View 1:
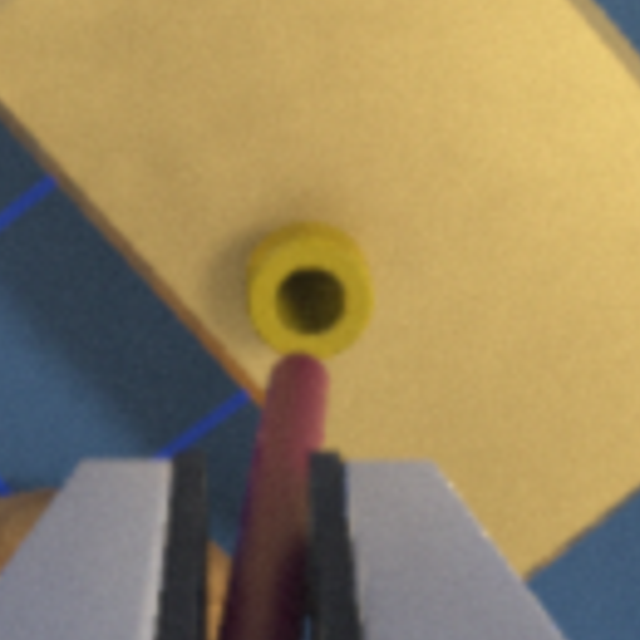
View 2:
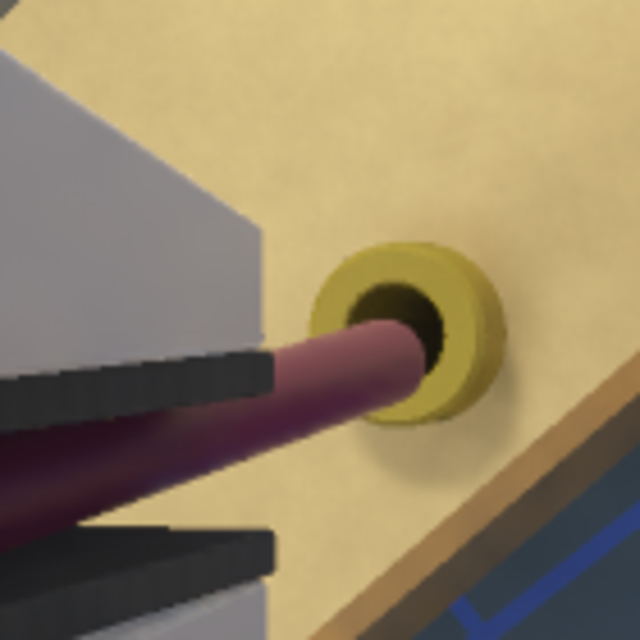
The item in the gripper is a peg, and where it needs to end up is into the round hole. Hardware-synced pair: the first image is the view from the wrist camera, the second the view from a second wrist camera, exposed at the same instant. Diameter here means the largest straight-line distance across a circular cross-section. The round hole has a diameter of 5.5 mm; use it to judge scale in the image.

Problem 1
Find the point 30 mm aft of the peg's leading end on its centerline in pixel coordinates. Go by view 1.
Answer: (268, 585)

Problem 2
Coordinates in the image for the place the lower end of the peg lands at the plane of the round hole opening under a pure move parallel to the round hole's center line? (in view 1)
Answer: (295, 331)

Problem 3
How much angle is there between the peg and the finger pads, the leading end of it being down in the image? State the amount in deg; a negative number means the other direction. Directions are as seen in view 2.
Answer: -4.8

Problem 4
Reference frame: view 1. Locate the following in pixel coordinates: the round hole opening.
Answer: (309, 302)

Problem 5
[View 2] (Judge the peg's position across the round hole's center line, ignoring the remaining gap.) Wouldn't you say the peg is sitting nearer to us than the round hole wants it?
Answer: Yes

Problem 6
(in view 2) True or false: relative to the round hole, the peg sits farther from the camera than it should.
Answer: False

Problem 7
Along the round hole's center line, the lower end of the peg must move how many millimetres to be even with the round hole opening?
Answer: 9.1 mm

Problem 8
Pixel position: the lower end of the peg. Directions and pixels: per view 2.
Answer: (384, 362)

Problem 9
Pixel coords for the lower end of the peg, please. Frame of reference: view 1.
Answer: (299, 381)

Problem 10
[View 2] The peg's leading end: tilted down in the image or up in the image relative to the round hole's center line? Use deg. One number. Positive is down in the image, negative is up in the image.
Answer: -4.4

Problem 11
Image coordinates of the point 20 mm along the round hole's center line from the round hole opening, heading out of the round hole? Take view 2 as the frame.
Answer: (264, 347)

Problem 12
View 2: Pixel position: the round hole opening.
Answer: (394, 335)

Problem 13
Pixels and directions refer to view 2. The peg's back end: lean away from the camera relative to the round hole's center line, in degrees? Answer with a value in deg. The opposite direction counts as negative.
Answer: 4.0

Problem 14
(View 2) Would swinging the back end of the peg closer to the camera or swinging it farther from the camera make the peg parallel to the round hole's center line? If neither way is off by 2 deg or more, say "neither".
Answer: closer

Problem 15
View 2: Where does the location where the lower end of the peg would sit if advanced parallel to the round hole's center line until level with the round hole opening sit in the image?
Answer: (436, 355)

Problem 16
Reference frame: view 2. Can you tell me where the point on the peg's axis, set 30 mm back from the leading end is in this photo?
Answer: (111, 453)
